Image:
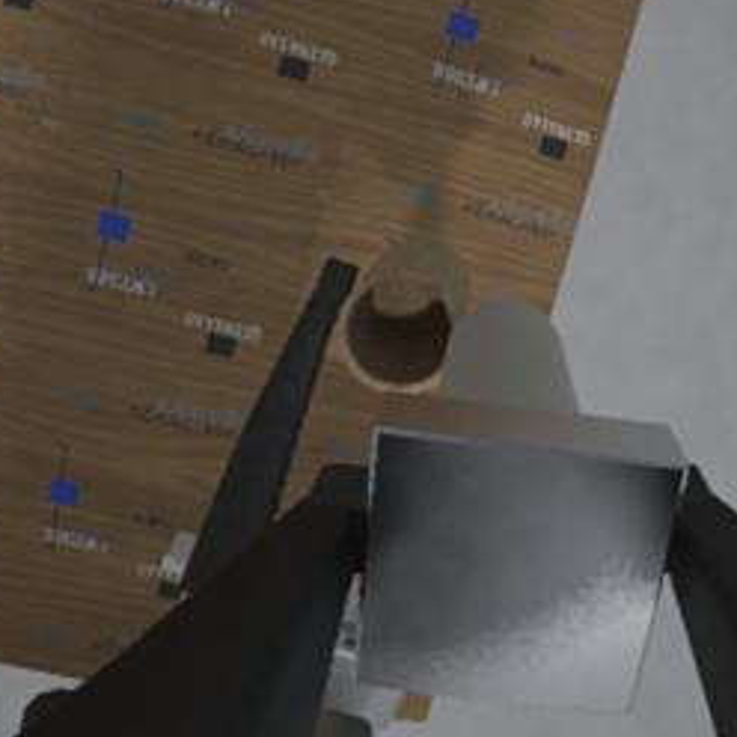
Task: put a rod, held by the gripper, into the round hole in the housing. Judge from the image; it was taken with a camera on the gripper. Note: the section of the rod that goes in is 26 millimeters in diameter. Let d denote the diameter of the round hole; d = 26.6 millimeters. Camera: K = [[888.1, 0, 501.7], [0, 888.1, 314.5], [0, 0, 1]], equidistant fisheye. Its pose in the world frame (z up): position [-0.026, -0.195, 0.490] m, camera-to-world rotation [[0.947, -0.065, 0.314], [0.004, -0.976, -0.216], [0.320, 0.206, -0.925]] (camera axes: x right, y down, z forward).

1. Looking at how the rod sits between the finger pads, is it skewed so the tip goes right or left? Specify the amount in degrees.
0 deg
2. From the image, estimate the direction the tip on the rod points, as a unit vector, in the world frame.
[0.32, 0.00, -0.95]
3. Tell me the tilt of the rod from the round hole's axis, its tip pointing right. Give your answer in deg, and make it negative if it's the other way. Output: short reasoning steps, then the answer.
Tip at (504, 354)
50 mm back along its center line: (507, 431)
If it were straight, that would be at (507, 431)
The difference has a component of 0.0 px left
At about 5.88 px/mm, that's 0.0 / 5.88 = 0.0 mm
Its back end leans asin(0.0 / 50) = 0° that way
=> 0
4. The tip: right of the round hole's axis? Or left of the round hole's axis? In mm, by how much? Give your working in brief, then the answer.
Tip at (504, 354), round hole at (399, 334)
Gap along the axis ≈ 19.3 mm
Pushed straight in, it lands at (504, 334)
Its miss has a component of 105.0 px right
Scale that way ≈ 4.06 px/mm
Offset = 105.0 / 4.06 = 25.9 mm
=> right, 25.9 mm
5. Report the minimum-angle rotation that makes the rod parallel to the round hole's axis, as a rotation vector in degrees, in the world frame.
[0, 0, 0]
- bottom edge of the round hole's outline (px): (400, 385)
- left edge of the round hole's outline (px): (346, 334)
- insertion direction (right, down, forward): [-0.01, -0.22, 0.98]
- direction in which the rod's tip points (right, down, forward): [-0.01, -0.22, 0.98]
